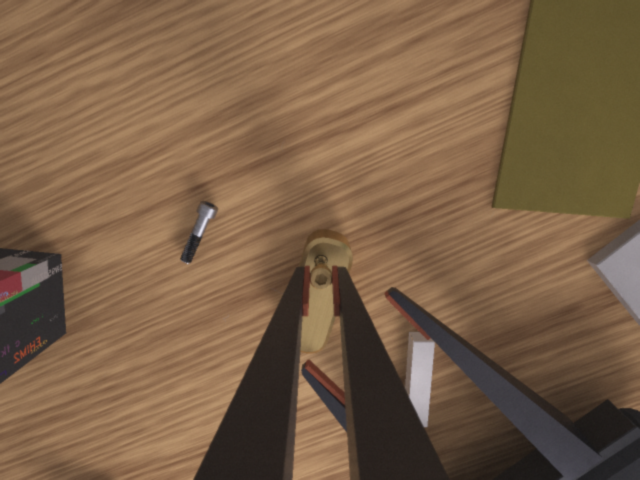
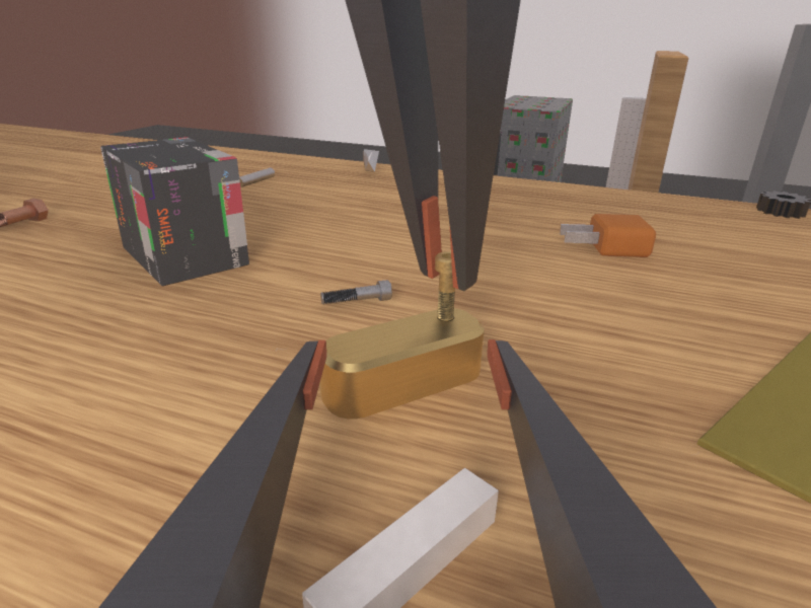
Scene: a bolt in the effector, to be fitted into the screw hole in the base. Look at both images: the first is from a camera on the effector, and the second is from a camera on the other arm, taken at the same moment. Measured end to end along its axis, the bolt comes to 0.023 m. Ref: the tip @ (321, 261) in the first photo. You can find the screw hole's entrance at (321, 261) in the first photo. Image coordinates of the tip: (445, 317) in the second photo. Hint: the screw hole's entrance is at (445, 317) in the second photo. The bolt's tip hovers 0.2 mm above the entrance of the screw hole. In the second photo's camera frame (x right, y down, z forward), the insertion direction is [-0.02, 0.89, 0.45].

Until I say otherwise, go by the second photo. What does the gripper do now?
It's lined up and straight, so guide it straight in.
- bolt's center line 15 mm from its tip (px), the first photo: (321, 272)
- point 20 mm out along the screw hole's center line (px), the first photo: (321, 276)
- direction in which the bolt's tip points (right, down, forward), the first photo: [0.00, -0.25, 0.97]
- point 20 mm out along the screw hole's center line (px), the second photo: (448, 265)
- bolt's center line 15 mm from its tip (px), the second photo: (447, 278)
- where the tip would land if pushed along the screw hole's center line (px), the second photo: (445, 317)
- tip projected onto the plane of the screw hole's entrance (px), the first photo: (321, 261)
